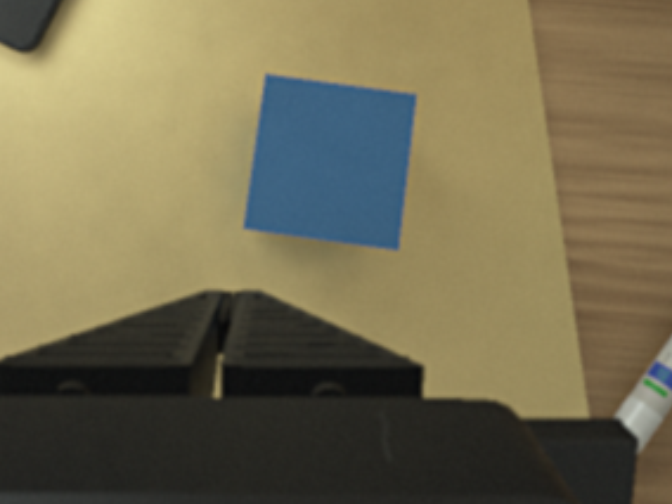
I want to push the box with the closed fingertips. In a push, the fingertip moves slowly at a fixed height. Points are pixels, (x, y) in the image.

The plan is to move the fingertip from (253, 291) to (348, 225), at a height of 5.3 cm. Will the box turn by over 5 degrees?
Yes
